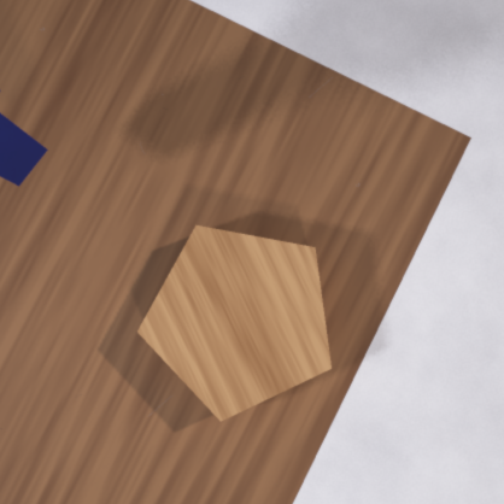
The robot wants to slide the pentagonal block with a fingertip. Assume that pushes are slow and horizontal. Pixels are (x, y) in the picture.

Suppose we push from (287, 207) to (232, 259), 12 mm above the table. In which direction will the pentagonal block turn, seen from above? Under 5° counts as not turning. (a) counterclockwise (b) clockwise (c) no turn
a
